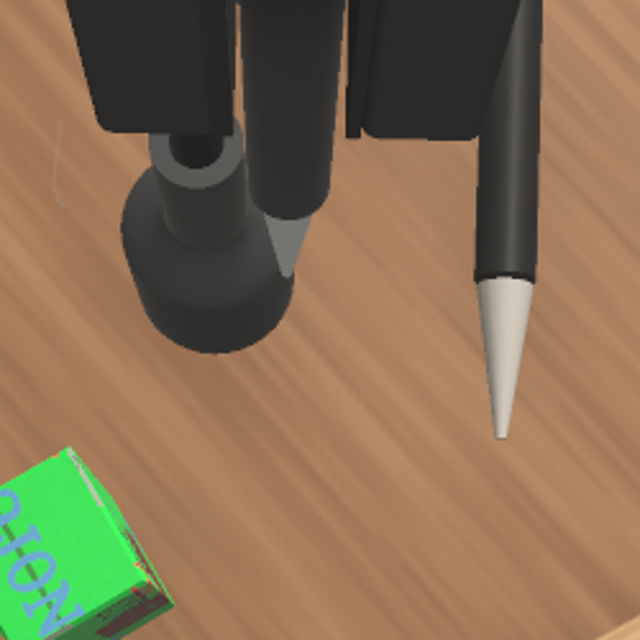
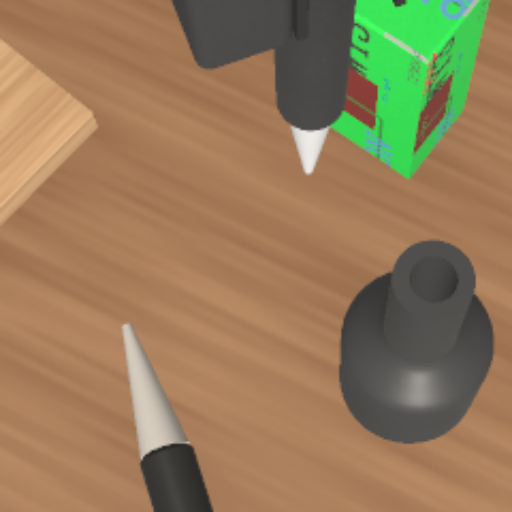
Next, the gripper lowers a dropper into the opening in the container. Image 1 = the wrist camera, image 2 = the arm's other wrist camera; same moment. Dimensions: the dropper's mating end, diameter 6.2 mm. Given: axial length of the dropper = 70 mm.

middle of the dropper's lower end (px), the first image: (287, 272)
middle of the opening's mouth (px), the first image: (196, 142)
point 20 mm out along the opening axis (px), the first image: (185, 67)
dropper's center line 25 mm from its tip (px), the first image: (288, 173)
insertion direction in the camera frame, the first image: [-0.02, 0.17, 0.99]
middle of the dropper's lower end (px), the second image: (308, 169)
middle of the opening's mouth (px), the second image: (433, 279)
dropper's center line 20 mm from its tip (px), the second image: (310, 109)
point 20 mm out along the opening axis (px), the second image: (448, 225)
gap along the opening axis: 7.5 mm
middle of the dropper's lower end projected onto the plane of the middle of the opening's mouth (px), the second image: (309, 191)
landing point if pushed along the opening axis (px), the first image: (286, 291)

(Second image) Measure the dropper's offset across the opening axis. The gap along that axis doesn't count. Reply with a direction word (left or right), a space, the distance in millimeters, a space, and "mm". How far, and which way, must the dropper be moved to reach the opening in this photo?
right 18.4 mm

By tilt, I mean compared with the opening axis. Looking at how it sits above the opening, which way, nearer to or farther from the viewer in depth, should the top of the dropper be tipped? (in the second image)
Away from the viewer

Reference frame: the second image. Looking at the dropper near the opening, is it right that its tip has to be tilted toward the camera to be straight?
Yes

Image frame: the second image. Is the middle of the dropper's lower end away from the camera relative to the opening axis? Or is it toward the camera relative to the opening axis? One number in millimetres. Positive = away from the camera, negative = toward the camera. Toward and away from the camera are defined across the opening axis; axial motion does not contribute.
11.3

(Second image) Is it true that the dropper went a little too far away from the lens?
Yes

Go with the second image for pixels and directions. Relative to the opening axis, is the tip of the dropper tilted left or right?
left

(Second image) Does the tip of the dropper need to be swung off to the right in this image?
Yes.

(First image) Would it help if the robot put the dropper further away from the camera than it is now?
Yes
